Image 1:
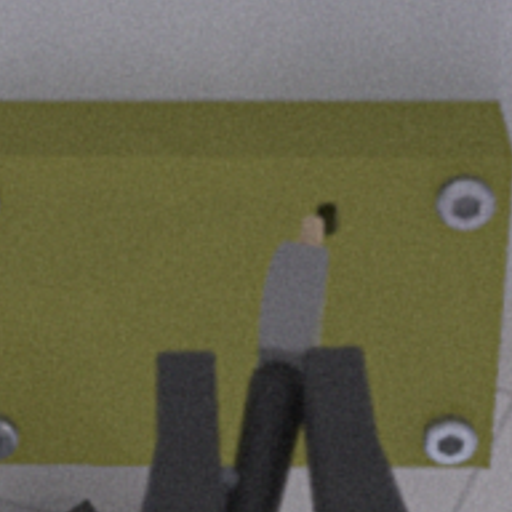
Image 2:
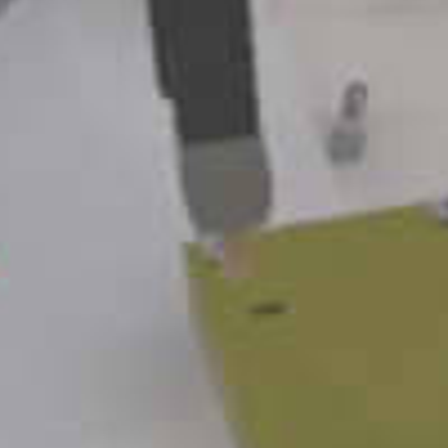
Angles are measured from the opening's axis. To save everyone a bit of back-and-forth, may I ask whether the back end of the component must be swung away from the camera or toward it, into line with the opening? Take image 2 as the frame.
Away
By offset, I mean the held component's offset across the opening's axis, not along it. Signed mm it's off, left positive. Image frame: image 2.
3.5 mm
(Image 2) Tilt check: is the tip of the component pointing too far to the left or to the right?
right
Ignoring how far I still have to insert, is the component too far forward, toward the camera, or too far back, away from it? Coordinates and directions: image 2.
It's too far forward.
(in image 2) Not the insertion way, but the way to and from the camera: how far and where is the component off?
2.7 mm too close to the camera
